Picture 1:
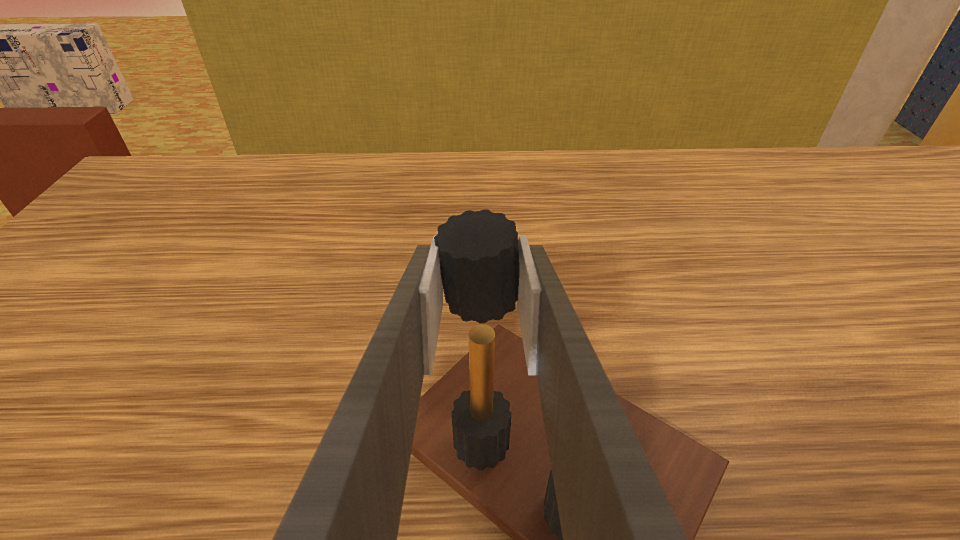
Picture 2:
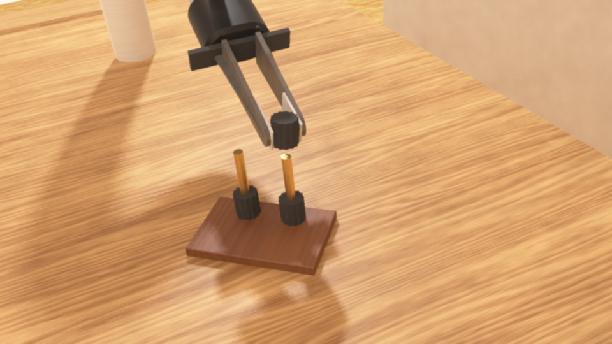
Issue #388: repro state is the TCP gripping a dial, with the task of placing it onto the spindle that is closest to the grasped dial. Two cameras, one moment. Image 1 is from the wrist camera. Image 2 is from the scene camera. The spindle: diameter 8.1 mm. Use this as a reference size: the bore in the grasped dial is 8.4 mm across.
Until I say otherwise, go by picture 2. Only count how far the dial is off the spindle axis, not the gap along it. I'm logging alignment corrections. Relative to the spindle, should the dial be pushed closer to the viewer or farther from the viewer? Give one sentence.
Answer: It should be pushed farther from the viewer.
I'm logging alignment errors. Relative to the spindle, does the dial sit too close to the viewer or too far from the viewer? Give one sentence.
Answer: It sits too close to the viewer.
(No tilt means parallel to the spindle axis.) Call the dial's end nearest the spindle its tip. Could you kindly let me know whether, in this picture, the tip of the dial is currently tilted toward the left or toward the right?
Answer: The tip is tilted toward the left.
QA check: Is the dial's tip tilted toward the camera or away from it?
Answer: The tip is tilted 1.5° toward the camera.
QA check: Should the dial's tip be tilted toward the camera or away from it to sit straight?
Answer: The tip should be tilted 1.5° away from the camera.
